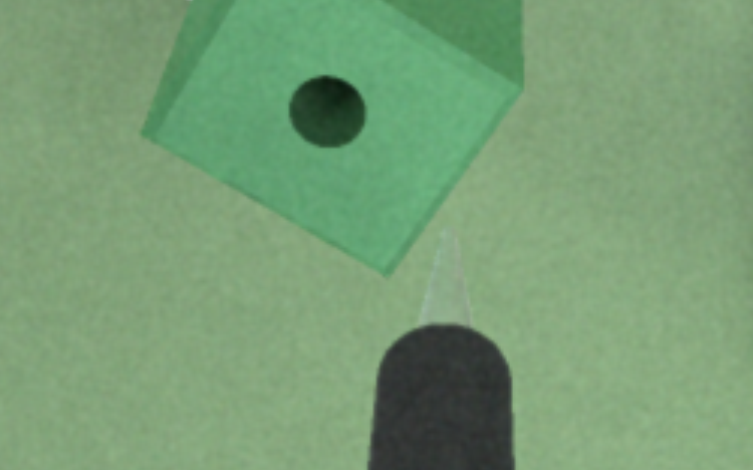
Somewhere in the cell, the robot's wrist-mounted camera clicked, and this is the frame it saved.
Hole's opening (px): (327, 112)
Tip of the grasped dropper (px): (449, 232)
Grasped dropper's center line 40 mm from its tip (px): (442, 428)
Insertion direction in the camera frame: [0.02, -0.59, 0.81]
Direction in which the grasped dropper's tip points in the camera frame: [0.01, -0.52, 0.85]
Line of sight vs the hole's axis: 24 degrees
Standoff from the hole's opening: 14.6 mm
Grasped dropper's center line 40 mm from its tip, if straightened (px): (435, 465)
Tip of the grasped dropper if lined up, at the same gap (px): (315, 175)
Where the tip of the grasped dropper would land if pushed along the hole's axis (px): (452, 166)

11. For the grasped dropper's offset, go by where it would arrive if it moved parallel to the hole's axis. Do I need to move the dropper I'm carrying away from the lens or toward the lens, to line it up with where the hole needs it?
I need to move it toward the lens.

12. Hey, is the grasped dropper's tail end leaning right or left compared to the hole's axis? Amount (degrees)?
0 degrees

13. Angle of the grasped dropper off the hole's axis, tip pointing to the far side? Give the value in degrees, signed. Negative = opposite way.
5

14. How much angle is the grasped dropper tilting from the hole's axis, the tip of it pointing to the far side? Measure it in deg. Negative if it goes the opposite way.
5

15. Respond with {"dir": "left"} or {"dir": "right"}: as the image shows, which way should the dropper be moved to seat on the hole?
{"dir": "left"}
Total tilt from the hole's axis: 5 degrees
